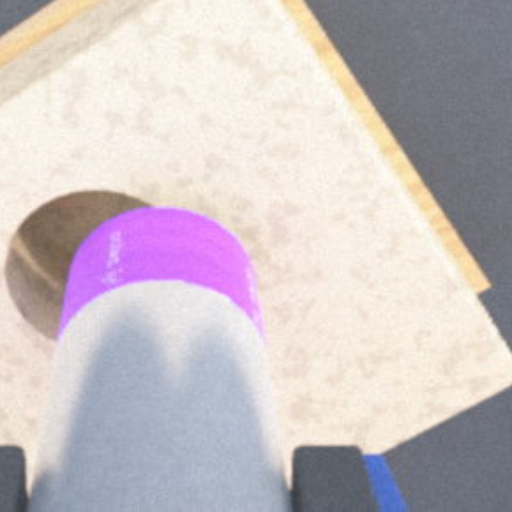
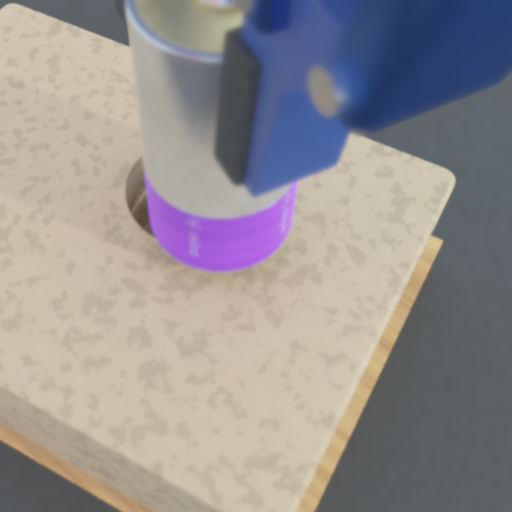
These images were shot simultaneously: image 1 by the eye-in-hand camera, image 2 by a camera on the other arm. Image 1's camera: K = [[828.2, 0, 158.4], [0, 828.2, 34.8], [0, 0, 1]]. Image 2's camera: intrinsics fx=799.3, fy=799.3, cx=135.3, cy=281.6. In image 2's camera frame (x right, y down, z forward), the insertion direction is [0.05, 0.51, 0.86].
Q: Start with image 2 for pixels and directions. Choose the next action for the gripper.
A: Move the held battery 5 mm left and 8 mm away from the camera. Then push it straight in.
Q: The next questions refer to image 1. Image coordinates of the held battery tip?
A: (162,286)
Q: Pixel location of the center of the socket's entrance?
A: (97,273)
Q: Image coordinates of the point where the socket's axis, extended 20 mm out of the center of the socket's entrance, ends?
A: (85,367)
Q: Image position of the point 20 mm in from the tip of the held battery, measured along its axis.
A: (160,392)
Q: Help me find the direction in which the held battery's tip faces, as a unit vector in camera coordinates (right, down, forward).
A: [0.01, -0.33, 0.94]
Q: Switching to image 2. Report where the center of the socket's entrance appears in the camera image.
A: (194,189)
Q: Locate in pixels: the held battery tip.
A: (220,211)
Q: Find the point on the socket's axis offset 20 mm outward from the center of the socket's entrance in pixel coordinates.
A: (196,117)
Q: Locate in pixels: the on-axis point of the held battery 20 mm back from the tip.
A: (221,139)
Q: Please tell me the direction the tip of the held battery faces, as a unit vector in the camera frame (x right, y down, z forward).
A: [0.08, 0.51, 0.86]
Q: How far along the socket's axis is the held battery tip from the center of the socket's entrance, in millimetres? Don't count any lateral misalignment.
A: 4 mm
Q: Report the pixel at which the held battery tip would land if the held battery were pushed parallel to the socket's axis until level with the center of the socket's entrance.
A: (219,224)
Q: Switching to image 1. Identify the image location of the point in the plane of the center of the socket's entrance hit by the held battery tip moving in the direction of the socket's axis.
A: (162,270)
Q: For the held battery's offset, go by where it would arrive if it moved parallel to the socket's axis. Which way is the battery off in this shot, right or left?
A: It's off to the right.
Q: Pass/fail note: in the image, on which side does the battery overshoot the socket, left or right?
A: Right
